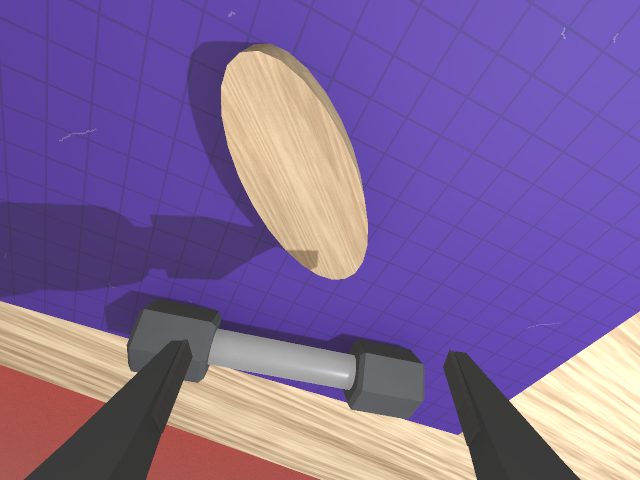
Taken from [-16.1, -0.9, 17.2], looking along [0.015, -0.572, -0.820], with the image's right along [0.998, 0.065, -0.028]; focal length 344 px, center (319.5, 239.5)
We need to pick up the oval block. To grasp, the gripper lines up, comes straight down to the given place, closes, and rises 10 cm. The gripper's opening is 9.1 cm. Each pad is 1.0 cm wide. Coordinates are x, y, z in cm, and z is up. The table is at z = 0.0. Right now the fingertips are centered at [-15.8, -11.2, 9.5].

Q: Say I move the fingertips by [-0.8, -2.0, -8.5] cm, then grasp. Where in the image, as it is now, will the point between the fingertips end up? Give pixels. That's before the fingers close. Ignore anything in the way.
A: [307, 252]

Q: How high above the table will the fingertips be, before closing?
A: 0.9 cm

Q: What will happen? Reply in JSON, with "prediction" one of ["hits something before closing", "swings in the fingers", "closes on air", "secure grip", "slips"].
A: {"prediction": "slips"}
